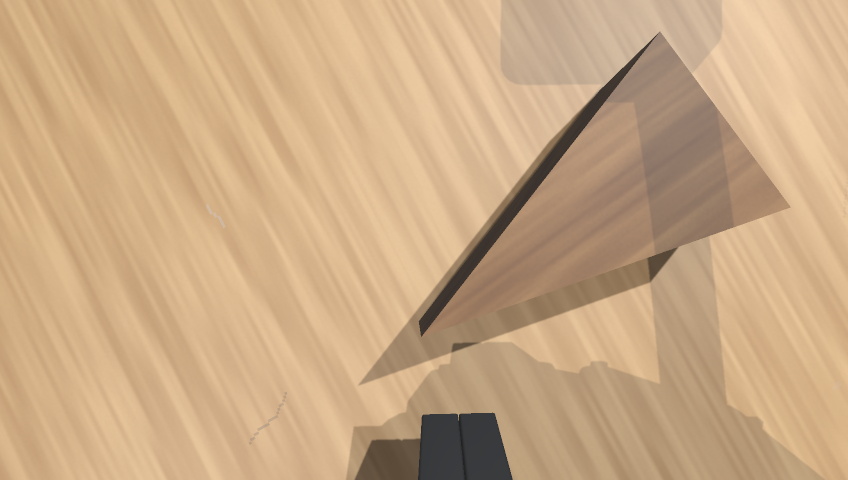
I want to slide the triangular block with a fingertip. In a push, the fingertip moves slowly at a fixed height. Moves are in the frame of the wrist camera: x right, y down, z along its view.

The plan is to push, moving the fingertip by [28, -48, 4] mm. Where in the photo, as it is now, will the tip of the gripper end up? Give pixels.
[571, 237]

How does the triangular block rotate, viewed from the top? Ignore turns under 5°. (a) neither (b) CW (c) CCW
b

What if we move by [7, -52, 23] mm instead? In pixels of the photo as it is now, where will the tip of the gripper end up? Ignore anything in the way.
[476, 224]
